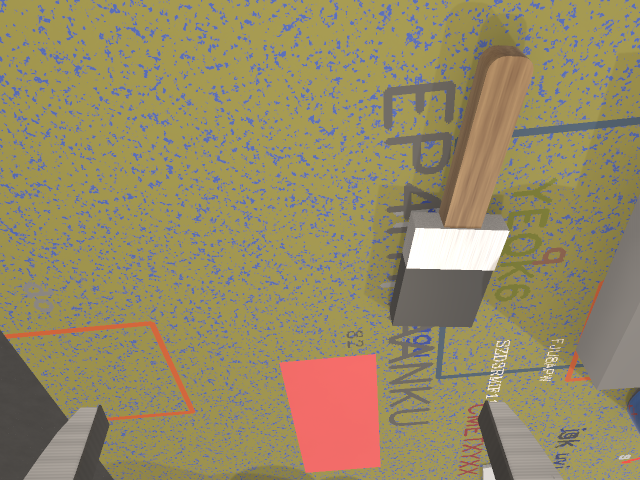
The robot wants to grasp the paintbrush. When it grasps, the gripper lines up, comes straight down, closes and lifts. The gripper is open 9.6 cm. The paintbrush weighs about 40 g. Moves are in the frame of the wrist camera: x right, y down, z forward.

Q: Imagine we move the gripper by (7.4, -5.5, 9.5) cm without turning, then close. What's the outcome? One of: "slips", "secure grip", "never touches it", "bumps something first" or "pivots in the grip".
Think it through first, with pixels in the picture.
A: Open fingertips: (365, 214) and (579, 215)
Their height above the table: 2.2 cm
Way in: clear.
Between the pads: nothing. They close 1.0 cm short of it.
Answer: never touches it

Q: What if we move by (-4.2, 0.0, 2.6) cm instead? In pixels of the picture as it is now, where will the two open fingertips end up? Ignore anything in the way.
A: (4, 385) and (320, 381)
